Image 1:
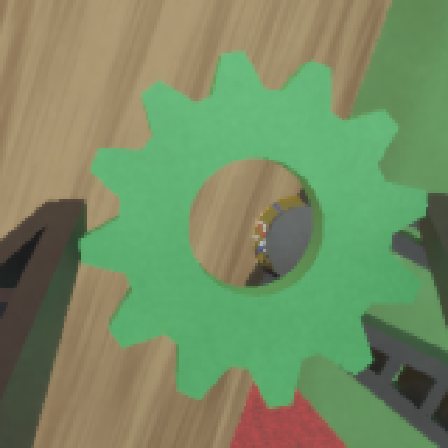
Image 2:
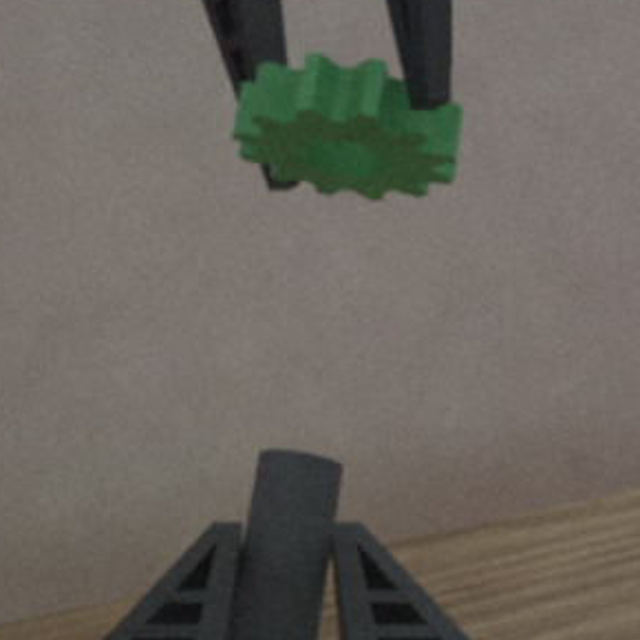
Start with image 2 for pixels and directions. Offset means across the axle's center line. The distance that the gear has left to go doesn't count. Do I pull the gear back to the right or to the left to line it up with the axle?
right

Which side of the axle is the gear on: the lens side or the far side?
the far side

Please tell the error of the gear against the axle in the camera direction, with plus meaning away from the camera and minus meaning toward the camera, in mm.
+9.5 mm

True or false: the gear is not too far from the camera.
False

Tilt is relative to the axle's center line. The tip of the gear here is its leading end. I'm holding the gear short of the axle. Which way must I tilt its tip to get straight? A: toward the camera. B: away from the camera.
A
